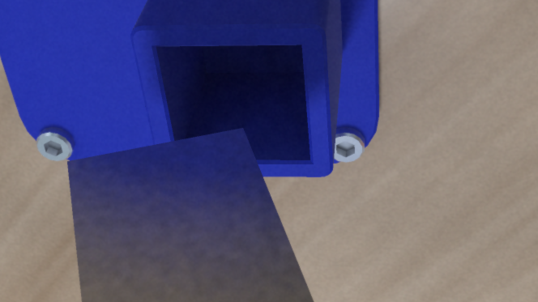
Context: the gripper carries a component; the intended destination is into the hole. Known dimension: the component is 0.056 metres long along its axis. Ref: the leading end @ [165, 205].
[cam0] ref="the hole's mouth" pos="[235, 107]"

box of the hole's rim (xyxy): [155, 46, 310, 162]
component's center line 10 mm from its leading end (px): [183, 278]
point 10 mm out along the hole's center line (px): [222, 161]
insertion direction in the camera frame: [0.08, -0.57, 0.82]
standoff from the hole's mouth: 19 mm
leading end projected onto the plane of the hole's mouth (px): [200, 96]
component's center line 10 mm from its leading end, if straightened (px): [140, 282]

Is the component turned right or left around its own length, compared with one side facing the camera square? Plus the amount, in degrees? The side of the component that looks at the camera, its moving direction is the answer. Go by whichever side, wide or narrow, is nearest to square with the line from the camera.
right, 4°

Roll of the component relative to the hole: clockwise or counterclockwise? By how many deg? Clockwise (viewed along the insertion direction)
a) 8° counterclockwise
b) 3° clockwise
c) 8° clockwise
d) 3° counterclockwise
b

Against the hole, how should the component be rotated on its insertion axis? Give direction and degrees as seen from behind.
Anticlockwise 3°

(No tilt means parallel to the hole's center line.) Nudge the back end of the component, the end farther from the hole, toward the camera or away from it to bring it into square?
Away from it

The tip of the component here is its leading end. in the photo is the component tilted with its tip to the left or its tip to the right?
left

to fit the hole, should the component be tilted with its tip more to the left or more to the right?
right

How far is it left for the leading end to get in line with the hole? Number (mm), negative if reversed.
-4

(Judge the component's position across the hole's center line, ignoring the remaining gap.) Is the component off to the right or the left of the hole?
It's off to the left.

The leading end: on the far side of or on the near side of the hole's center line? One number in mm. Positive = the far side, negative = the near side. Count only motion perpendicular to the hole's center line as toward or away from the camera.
0
